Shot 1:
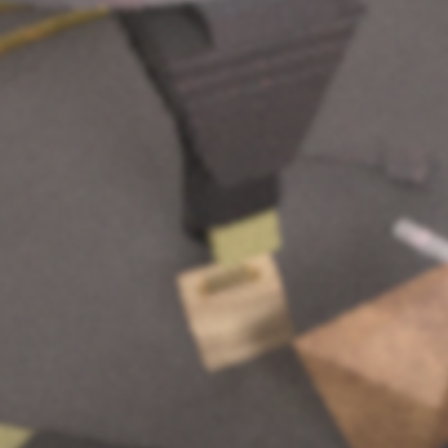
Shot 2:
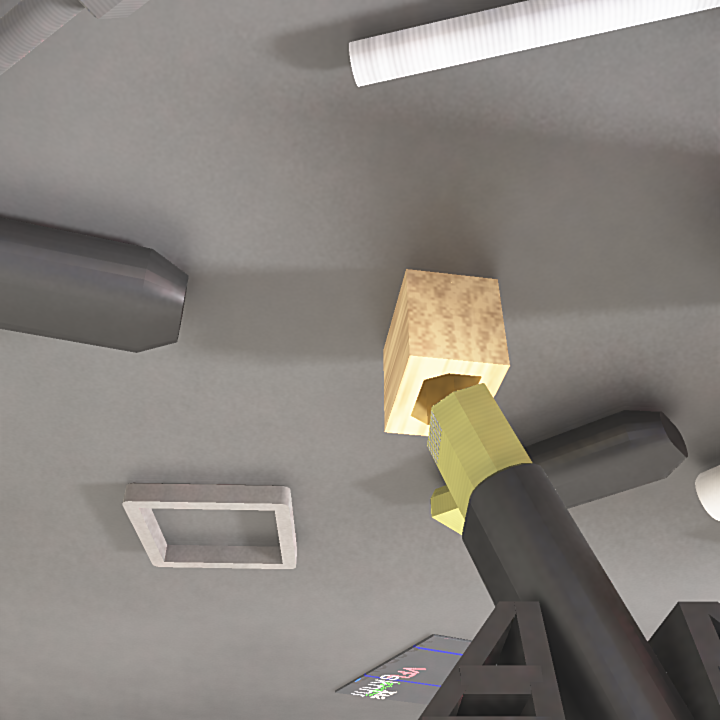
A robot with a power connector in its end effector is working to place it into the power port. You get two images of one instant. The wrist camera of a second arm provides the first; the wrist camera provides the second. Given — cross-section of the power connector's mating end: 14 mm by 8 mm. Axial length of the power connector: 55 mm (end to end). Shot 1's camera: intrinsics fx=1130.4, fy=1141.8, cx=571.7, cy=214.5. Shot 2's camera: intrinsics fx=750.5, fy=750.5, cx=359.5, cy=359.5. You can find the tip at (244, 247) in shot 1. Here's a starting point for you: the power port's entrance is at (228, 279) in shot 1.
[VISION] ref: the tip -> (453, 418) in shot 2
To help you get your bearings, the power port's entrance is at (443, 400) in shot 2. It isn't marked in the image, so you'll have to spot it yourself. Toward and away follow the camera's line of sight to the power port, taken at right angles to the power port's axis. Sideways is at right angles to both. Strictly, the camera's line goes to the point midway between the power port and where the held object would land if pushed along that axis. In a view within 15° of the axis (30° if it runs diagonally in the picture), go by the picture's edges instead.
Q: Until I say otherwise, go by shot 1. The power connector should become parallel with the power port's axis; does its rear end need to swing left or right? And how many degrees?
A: Left, 5 degrees

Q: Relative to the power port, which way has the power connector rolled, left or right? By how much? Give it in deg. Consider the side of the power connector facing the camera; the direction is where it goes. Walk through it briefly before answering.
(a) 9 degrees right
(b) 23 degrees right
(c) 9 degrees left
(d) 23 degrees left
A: Across its tip, its midline runs from (215, 258) to (273, 236)
Matched to the power port, that would run from (213, 254) to (274, 240)
So it's rolled about 9° right
Answer: a

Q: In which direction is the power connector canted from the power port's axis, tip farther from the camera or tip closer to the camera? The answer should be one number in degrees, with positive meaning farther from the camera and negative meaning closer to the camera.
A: 20

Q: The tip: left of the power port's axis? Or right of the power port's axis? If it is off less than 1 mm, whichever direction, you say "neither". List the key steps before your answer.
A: Tip at (244, 247), power port at (228, 279)
Gap along the axis ≈ 7.0 mm
Pushed straight in, it lands at (251, 271)
Its miss has a component of 24.8 px right
Scale that way ≈ 4.43 px/mm
Offset = 24.8 / 4.43 = 5.6 mm
Answer: Right
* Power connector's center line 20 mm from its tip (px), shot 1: (235, 190)
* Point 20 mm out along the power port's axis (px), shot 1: (204, 207)
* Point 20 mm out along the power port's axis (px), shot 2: (451, 516)
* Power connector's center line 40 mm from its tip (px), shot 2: (599, 685)
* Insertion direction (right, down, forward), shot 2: [0.01, -0.79, 0.61]
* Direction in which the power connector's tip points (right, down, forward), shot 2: [-0.34, -0.72, 0.60]
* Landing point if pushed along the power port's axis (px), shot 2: (450, 380)

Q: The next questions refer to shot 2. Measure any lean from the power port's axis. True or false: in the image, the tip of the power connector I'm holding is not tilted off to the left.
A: False

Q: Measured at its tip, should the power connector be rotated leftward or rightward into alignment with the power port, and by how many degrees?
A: Rightward, 21°
